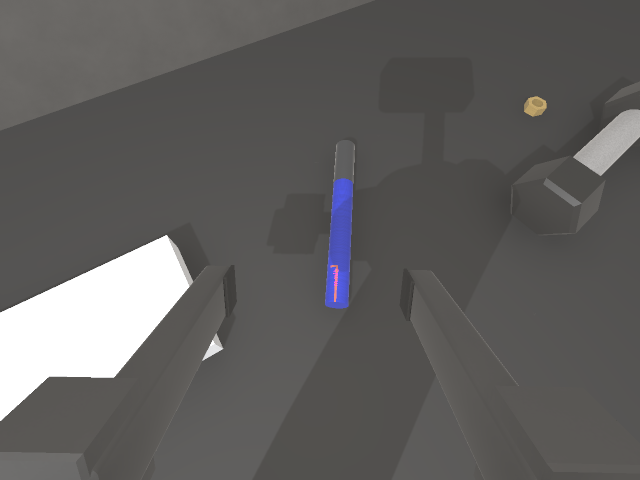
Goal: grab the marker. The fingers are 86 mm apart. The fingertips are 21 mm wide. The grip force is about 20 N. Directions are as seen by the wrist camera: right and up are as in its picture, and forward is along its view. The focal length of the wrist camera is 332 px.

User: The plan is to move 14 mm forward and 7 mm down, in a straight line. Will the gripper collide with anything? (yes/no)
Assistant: no

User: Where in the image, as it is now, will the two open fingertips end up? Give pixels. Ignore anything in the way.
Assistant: [241, 292] and [394, 295]
